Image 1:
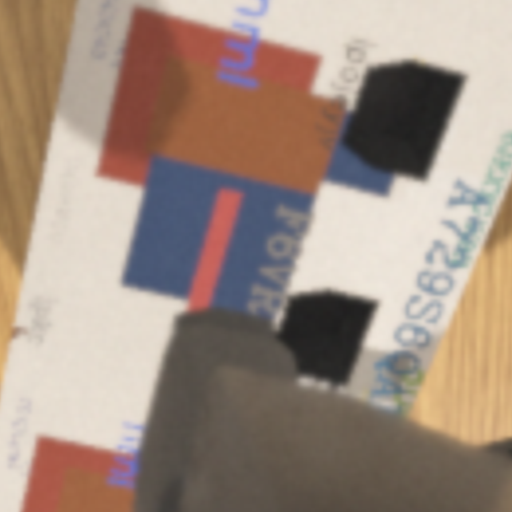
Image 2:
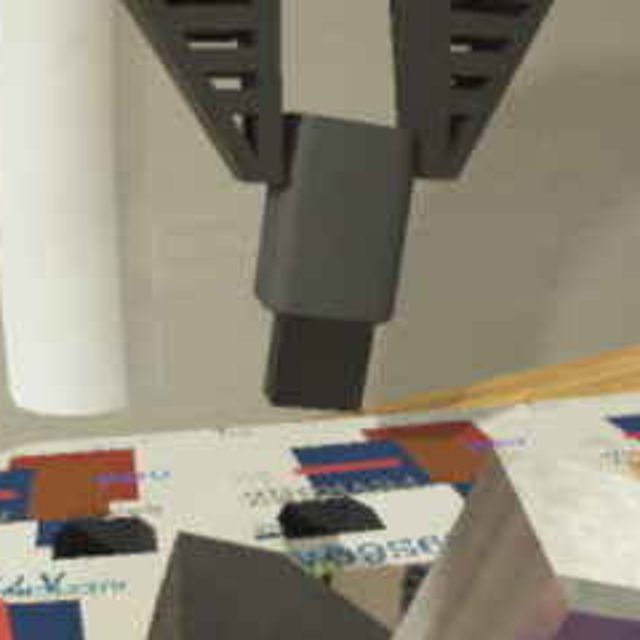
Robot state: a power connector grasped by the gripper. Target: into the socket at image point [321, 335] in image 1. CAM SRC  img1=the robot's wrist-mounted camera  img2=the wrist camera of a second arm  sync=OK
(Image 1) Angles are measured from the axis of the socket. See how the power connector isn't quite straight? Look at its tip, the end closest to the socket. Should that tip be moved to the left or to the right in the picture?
Right
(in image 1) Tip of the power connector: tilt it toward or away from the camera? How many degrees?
Toward, 8°
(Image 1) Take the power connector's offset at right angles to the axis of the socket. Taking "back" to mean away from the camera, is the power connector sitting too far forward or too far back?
too far forward
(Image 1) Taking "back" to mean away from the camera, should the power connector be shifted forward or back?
back
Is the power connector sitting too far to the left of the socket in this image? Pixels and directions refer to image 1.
Yes
